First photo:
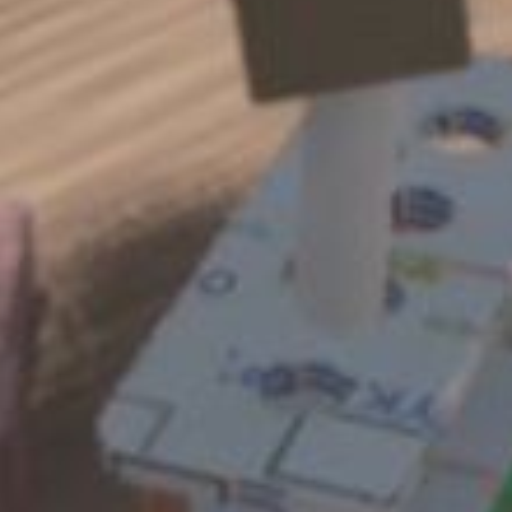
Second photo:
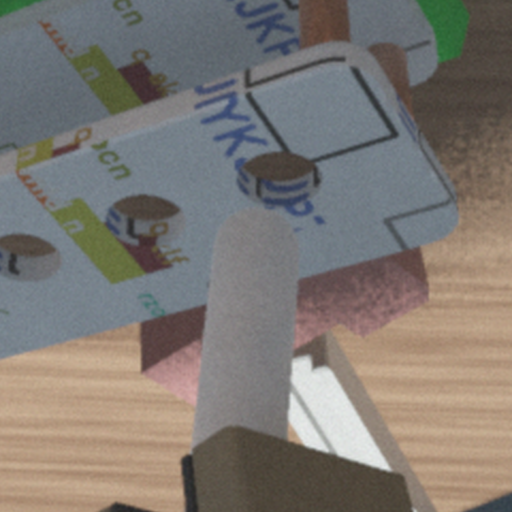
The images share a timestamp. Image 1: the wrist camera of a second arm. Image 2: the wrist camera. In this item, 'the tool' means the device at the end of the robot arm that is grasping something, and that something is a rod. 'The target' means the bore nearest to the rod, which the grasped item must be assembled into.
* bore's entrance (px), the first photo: (304, 388)
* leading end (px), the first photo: (335, 329)
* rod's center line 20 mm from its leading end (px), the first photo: (350, 127)
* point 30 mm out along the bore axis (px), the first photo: (313, 100)
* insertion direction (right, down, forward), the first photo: [-0.01, 0.75, 0.66]
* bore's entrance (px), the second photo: (279, 180)
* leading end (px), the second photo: (259, 217)
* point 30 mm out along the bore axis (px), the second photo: (284, 438)
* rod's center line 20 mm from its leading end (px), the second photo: (243, 394)
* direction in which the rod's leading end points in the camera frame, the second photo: [0.20, -0.71, 0.67]
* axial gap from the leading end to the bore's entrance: 6.4 mm
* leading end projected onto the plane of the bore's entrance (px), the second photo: (259, 169)
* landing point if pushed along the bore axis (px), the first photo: (333, 387)
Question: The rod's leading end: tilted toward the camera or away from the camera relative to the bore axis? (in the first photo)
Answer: toward
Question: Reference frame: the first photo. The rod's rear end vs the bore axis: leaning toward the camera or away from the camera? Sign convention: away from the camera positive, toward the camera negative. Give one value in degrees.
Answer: 4
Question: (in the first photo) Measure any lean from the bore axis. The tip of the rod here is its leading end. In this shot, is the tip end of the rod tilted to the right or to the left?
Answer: It's tilted to the left.
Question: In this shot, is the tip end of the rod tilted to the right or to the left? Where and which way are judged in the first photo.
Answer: It's tilted to the left.
